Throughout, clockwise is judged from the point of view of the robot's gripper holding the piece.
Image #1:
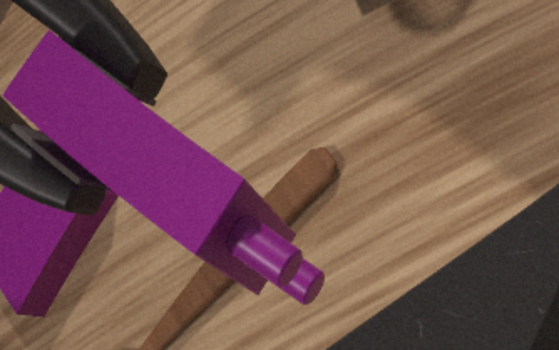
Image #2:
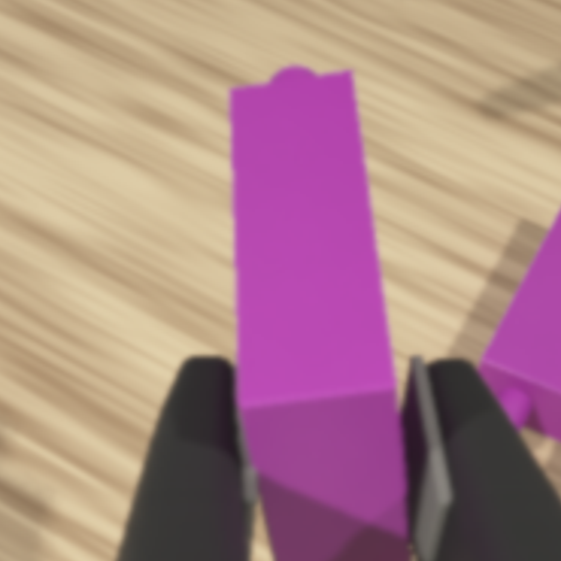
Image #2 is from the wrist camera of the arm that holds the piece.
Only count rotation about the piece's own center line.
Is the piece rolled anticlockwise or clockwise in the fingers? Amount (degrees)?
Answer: Anticlockwise, 11.9°
